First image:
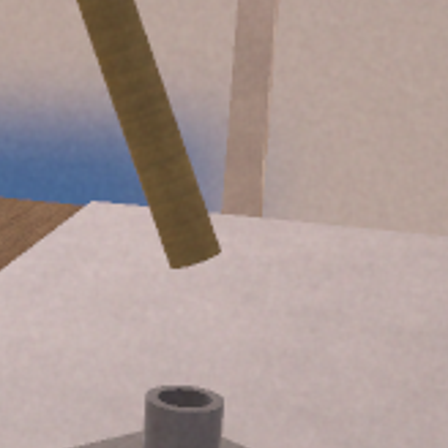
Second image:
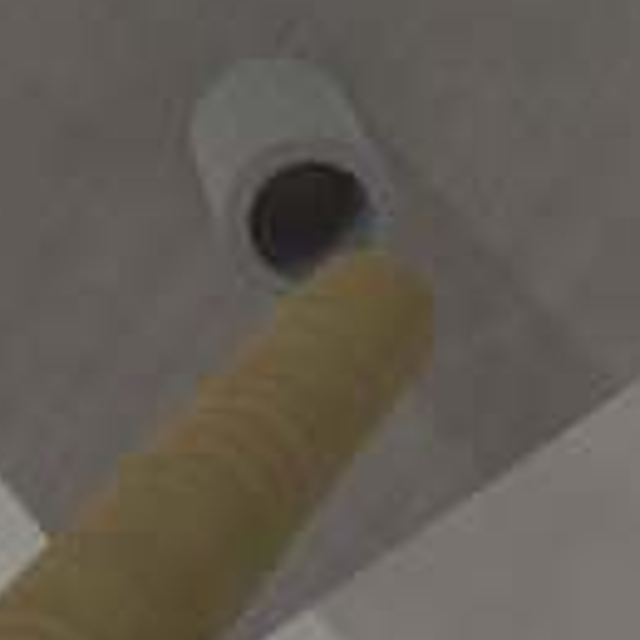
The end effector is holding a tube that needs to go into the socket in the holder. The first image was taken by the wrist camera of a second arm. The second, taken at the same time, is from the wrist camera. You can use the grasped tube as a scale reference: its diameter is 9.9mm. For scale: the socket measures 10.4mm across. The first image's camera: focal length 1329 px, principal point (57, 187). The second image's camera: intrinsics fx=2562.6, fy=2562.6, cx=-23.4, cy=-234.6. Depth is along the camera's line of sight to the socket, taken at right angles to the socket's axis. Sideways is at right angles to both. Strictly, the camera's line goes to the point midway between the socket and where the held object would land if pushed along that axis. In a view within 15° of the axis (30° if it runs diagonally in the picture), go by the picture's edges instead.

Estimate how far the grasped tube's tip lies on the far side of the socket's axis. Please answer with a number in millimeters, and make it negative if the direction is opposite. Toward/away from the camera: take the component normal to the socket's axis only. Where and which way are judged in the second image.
-1
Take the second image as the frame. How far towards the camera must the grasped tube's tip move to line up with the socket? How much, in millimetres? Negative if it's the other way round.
-1
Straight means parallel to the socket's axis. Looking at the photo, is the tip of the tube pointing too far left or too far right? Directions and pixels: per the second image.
It's pointing too far right.
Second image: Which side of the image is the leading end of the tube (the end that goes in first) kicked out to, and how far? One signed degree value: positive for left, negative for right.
-18°
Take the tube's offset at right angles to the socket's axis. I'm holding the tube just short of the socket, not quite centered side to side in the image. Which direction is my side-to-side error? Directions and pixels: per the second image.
Rightward.
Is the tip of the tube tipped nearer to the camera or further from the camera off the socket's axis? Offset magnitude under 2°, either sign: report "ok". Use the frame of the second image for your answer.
Further
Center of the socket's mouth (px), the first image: (184, 398)
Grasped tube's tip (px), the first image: (195, 259)
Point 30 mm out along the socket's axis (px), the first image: (196, 242)
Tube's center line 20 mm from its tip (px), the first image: (160, 158)
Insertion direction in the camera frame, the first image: [-0.05, 0.98, 0.18]
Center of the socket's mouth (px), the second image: (311, 222)
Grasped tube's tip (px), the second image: (369, 318)
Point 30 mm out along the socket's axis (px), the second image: (372, 360)
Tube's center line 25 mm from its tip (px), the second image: (279, 424)
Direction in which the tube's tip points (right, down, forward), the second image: [0.37, -0.07, 0.93]
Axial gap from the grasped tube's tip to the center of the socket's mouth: 27 mm
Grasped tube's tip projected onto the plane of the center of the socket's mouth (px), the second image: (316, 201)
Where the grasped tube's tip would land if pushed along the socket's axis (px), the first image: (185, 395)
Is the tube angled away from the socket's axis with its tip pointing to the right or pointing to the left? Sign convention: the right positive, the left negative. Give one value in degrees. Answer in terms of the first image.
23
